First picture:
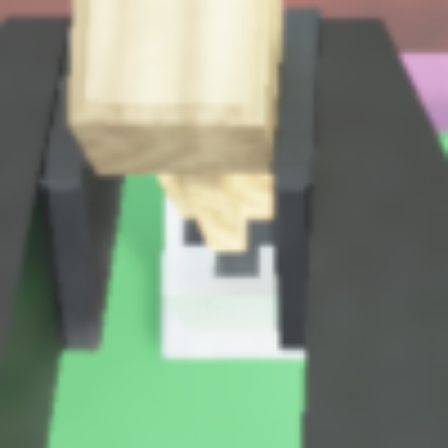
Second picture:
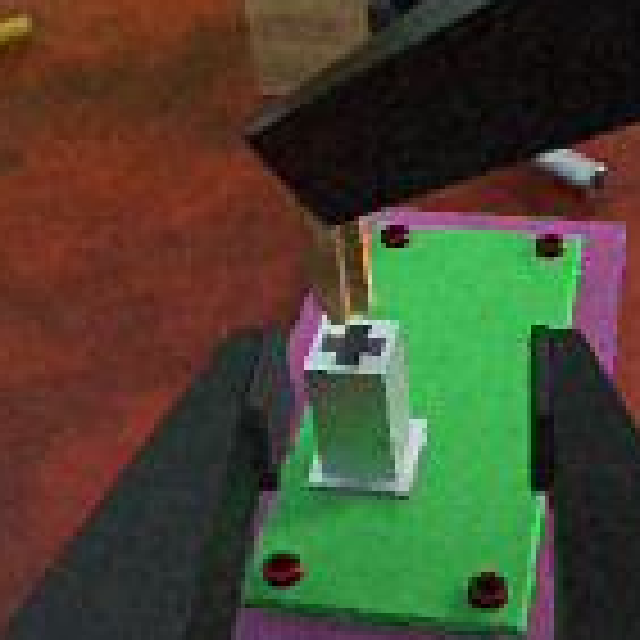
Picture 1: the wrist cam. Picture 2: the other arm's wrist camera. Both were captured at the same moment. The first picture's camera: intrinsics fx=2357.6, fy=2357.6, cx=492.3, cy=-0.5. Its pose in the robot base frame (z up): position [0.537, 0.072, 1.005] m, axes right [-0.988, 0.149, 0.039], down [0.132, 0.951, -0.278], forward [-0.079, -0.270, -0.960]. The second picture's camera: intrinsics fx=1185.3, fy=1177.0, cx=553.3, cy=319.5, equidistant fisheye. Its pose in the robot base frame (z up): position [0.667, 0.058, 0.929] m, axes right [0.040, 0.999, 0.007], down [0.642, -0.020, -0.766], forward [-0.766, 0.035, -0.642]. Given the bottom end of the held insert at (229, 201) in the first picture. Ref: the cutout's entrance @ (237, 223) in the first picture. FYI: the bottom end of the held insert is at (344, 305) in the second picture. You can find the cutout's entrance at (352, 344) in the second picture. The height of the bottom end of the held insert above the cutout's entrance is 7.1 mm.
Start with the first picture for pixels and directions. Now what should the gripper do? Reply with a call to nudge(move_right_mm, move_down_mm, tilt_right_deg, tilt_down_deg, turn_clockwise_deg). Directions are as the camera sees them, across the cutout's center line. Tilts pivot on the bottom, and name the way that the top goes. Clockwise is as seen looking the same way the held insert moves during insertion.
nudge(0.2, 0.3, 0, 0, 0)
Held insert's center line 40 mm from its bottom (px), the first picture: (183, 68)
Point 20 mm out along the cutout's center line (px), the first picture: (219, 169)
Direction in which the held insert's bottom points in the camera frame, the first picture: [-0.04, 0.28, 0.96]
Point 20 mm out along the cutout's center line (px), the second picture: (336, 226)
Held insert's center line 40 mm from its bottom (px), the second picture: (311, 36)
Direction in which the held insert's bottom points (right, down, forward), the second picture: [-0.01, 0.77, 0.64]
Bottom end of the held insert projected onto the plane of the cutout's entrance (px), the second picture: (349, 345)
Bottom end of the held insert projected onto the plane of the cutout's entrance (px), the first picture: (235, 219)
